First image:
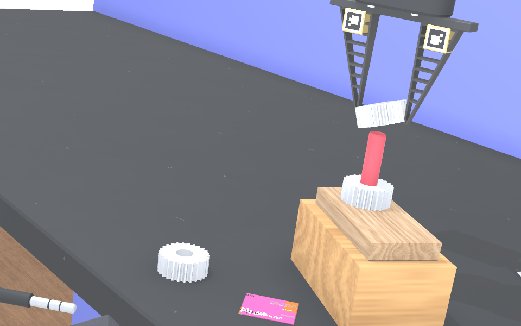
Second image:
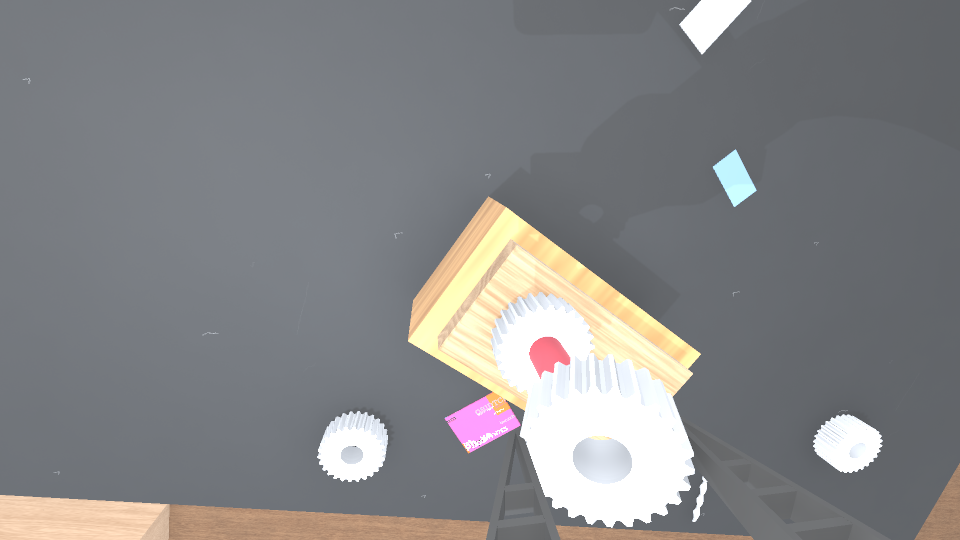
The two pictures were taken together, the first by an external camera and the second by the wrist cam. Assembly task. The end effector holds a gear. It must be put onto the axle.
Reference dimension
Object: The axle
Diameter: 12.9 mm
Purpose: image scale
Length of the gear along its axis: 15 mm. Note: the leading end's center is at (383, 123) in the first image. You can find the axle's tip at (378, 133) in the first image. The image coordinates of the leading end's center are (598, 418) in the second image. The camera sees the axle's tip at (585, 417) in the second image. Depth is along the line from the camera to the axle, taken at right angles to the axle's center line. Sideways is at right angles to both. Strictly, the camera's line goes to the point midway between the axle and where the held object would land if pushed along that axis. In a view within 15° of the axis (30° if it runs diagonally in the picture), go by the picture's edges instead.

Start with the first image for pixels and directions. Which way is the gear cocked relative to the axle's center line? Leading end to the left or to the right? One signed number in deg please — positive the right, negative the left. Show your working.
Leading end at (383, 123)
10 mm back along its center line: (381, 110)
If it were straight, that would be at (386, 110)
The difference has a component of 4.4 px to the left
At about 1.37 px/mm, that's 4.4 / 1.37 = 3.2 mm
Its tail end leans asin(3.2 / 10) = 19° that way, so its leading end points to the right
=> 19
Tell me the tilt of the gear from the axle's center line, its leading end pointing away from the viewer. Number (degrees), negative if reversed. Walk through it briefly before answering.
If it were straight, the gear would be seen about 77° from end-on
It's seen about 86° from end-on
Its tail end leans 86 - 77 = 9° away from the viewer, so its leading end points toward the viewer
=> -9
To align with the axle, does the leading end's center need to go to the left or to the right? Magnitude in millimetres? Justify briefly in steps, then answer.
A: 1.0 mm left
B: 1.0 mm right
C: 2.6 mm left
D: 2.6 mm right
Leading end at (383, 123), axle at (378, 133)
Gap along the axis ≈ 7.0 mm
Pushed straight on, it lands at (381, 132)
Its miss has a component of 3.6 px to the right
Scale that way ≈ 1.37 px/mm
Offset = 3.6 / 1.37 = 2.6 mm
=> C
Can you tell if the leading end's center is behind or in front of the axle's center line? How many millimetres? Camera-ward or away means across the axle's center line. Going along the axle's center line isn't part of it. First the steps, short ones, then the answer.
The first image: leading end at (383, 123), axle at (378, 133)
The second image: leading end at (598, 418), axle at (585, 417)
Let g be the gap along the axis, d the offset away from the first image's camera, and s the offset to the right in the first image
s ≈ 2.6 mm
In the first image it looks 7.7 mm out along the axis: 0.97 g + 0.24 d = 7.7
In the second image it looks 2.0 mm out along the axis: 0.66 g - 0.75 d + 0.05 s = 2.0
Solving: g = 7.0 mm, d = 3.7 mm
=> behind, 3.7 mm
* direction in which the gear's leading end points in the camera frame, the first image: [0.16, 0.98, 0.10]
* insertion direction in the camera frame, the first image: [-0.13, 0.95, 0.30]
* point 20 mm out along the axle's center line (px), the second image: (617, 471)
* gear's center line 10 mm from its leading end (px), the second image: (600, 445)
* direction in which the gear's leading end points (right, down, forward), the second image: [0.24, -0.28, 0.93]
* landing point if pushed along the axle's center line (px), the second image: (588, 403)
